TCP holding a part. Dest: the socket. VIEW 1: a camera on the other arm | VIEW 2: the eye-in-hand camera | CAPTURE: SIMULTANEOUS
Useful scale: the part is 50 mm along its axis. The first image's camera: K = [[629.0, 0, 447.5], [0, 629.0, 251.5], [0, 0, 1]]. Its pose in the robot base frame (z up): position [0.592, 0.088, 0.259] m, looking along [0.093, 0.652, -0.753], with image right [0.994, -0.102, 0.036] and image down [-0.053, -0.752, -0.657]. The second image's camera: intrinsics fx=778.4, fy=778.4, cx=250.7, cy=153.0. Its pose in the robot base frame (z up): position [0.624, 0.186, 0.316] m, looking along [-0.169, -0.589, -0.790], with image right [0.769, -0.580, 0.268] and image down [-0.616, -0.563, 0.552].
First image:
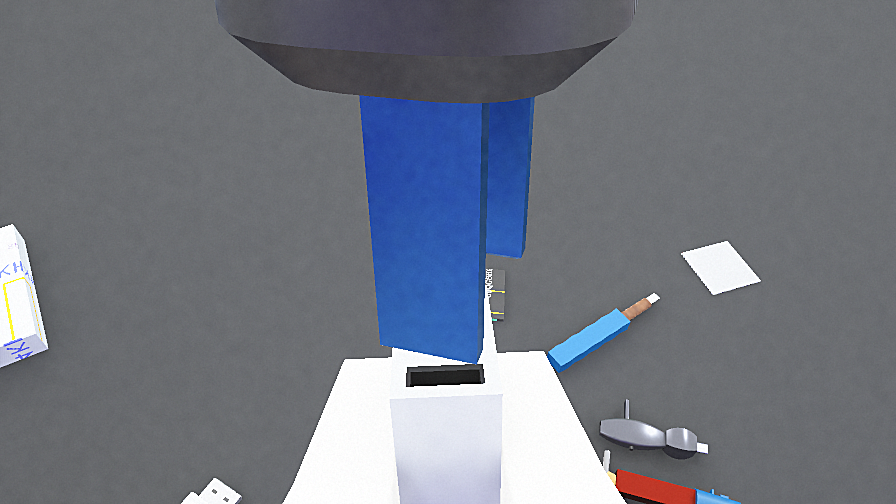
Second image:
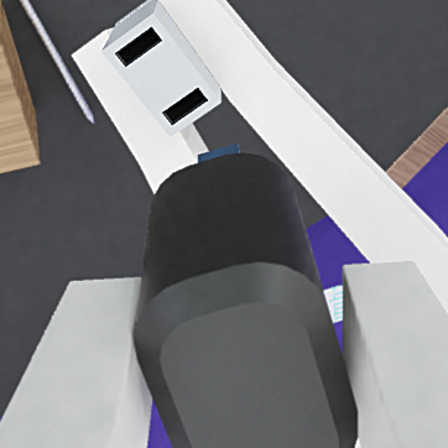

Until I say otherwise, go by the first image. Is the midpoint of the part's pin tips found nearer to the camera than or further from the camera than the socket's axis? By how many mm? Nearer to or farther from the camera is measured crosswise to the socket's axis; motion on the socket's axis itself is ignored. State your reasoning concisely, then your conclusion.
The first image: tip at (460, 295), socket at (443, 335)
The second image: tip at (230, 189), socket at (162, 77)
Let g be the gap along the axis, d the offset away from the first image's camera, and s the offset to the right in the first image
s ≈ 1.6 mm
In the first image it looks 2.7 mm out along the axis: 0.78 g + 0.62 d - 0.01 s = 2.7
In the second image it looks 14.5 mm out along the axis: 0.28 g - 0.64 d - 0.71 s = 14.5
Solving: g = 17.0 mm, d = -17.0 mm
Final answer: Nearer, 17.0 mm
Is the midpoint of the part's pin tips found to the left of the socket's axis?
No
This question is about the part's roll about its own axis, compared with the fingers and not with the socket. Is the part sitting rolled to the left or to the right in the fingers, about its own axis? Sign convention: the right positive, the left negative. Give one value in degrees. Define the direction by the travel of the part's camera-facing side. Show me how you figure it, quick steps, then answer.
Across its tip, its midline runs from (419, 288) to (504, 303)
Square in the fingers, that would run from (423, 283) to (500, 308)
So it's rolled about 13° to the right
Final answer: 13
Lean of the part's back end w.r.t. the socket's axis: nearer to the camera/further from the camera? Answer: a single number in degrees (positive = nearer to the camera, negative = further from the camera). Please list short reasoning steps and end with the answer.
If it were straight, the part would be seen about 55° from end-on
It's seen about 55° from end-on
Its back end leans 55 - 55 = 0°
Final answer: 0
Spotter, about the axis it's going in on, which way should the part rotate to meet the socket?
Counterclockwise
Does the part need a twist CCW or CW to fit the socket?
It needs a 20° twist CCW.
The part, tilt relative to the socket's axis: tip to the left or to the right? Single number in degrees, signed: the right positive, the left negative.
-1
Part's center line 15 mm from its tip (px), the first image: (460, 85)
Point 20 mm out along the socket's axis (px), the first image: (436, 162)
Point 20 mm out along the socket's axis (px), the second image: (153, 115)
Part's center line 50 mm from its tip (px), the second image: (252, 403)
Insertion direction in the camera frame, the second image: [-0.05, -0.37, 0.93]
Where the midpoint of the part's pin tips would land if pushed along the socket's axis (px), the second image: (228, 149)
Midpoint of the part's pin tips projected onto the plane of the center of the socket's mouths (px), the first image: (464, 460)
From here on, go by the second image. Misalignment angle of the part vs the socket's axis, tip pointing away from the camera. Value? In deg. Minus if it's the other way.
0
